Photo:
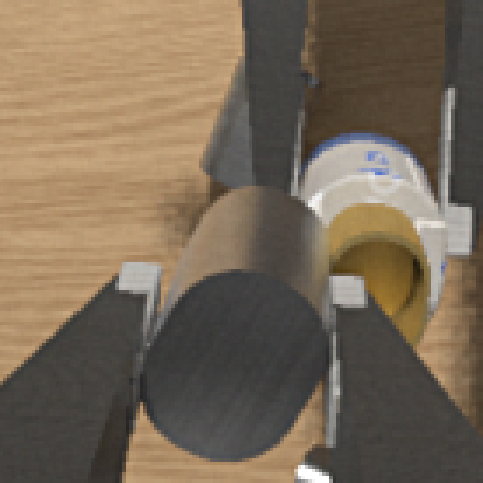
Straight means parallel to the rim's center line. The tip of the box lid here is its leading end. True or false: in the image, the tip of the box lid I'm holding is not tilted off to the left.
True

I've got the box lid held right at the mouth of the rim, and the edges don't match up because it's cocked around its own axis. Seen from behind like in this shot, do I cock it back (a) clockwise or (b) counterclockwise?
b

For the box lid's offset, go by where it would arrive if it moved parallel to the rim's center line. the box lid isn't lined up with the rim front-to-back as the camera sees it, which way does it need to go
back, away from the camera

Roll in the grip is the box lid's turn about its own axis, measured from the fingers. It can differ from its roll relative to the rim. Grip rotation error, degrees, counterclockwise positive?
-24.8°

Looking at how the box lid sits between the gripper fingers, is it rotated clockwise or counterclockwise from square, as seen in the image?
Clockwise

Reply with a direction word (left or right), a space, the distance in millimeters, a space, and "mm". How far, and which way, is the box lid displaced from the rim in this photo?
left 15.9 mm

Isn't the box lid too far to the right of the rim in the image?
No

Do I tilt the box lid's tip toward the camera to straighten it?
No.
